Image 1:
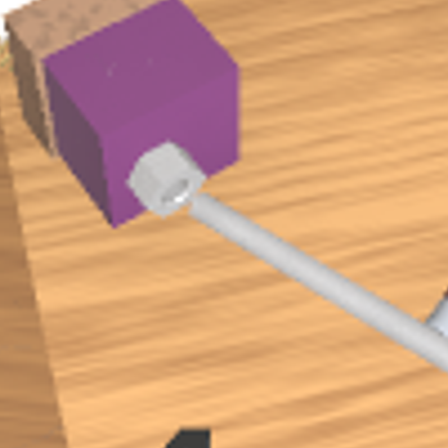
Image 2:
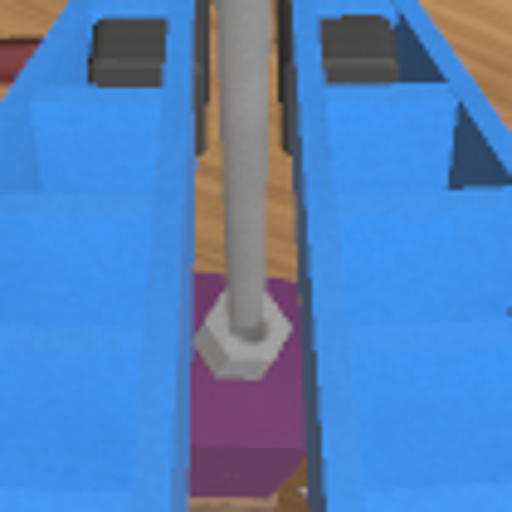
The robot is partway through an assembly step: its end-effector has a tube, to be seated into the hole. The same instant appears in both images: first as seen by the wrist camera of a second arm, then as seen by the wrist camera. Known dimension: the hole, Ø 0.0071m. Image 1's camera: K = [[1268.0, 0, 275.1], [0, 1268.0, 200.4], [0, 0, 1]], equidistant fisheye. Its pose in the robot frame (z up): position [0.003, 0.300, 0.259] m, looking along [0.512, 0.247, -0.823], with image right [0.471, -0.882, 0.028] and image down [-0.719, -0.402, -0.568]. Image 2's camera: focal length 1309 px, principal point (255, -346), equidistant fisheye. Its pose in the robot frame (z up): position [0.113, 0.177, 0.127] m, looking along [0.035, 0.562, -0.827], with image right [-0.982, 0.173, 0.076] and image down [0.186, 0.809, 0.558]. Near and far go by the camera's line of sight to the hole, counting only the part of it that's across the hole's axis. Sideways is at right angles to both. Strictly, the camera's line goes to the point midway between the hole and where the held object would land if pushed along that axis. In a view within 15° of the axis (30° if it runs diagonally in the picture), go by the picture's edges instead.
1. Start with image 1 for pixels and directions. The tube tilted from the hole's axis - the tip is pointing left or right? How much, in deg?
Left, 18°
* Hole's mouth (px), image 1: (176, 192)
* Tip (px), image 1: (198, 204)
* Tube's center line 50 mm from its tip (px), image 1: (375, 312)
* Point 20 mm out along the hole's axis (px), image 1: (224, 253)
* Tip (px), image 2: (245, 310)
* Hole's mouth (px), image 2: (248, 324)
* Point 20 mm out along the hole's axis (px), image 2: (283, 273)
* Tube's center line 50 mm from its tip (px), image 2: (244, 184)
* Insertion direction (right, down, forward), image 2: [-0.29, 0.81, 0.52]
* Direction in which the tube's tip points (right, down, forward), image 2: [0.00, 0.77, 0.63]
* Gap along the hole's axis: 5.7 mm
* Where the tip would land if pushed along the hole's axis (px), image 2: (236, 324)
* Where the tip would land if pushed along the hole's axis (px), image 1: (184, 187)
